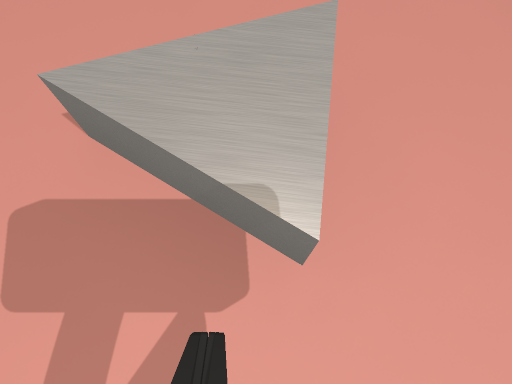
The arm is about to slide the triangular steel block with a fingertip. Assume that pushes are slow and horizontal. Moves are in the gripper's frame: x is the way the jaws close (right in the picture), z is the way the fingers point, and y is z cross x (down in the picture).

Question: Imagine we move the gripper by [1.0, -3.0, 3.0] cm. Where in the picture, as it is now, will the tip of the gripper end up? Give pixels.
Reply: [258, 157]

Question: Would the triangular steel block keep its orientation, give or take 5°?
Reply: No

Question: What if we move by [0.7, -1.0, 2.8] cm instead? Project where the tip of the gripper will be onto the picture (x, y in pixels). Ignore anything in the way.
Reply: [246, 230]

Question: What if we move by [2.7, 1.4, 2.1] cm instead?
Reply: [319, 317]

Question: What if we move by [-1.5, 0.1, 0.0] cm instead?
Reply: [139, 341]

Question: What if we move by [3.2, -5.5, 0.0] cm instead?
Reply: [399, 75]

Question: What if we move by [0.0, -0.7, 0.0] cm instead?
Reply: [207, 314]
